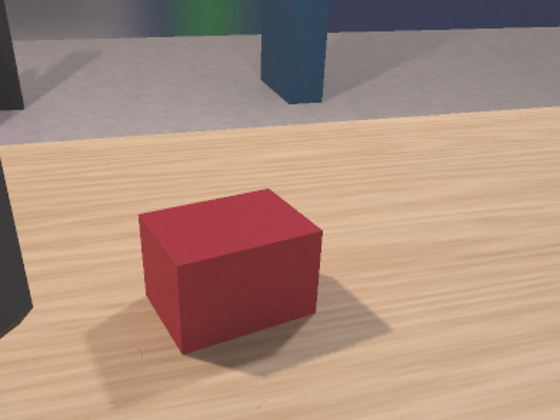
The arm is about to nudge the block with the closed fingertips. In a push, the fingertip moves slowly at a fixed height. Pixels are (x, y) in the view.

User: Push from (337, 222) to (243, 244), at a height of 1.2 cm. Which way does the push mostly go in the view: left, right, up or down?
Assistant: left

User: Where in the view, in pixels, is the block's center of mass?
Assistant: (229, 264)

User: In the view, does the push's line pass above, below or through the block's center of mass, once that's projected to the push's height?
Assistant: Above it

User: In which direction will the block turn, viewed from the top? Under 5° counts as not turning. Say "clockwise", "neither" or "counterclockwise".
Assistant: counterclockwise
